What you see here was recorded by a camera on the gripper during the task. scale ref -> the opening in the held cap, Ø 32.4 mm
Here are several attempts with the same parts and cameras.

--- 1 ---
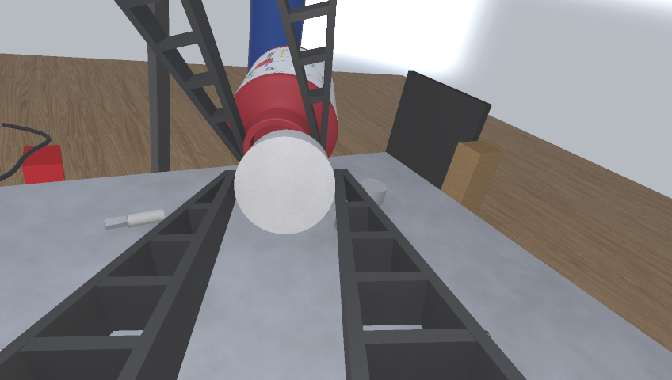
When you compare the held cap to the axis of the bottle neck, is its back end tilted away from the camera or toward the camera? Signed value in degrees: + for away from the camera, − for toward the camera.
-16
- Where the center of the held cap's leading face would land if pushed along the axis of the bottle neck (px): x=290, y=152
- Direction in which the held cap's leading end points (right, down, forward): [-0.07, -0.24, 0.97]
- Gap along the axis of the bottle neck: 19.4 mm

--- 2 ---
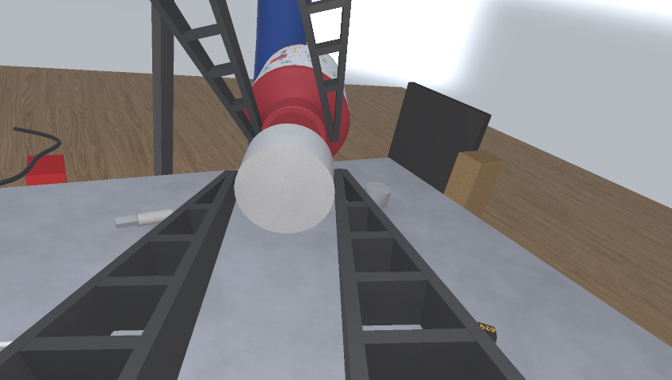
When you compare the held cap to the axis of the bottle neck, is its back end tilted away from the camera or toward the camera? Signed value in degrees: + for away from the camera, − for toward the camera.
0
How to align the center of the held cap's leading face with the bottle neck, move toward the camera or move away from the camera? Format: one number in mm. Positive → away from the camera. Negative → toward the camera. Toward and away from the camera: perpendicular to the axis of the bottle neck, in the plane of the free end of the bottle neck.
0.0
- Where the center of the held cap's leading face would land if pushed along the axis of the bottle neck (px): x=293, y=138
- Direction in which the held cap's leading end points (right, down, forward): [-0.02, -0.48, 0.88]
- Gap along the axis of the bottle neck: 29.4 mm

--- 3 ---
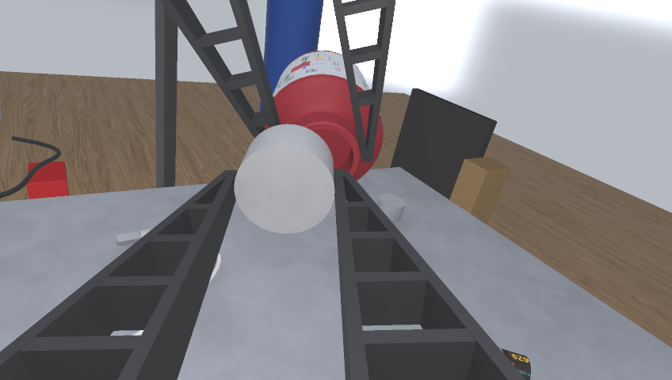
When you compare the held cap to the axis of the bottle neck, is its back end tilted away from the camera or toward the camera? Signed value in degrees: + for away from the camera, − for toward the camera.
-1
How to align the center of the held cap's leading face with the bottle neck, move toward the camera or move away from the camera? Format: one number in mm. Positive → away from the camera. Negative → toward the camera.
-3.7
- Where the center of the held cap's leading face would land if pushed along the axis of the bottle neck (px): x=290, y=163
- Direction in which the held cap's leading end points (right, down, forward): [-0.02, -0.45, 0.89]
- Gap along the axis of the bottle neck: 2.3 mm
